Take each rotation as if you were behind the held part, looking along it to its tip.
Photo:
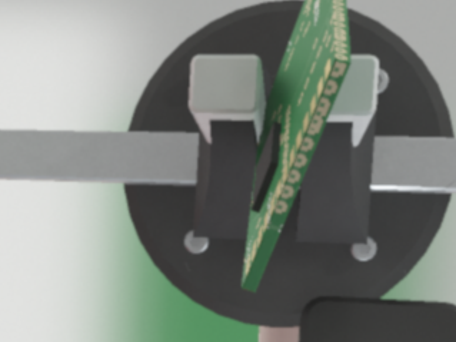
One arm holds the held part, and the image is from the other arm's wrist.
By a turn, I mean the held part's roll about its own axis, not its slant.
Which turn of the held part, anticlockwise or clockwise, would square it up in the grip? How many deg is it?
17° clockwise
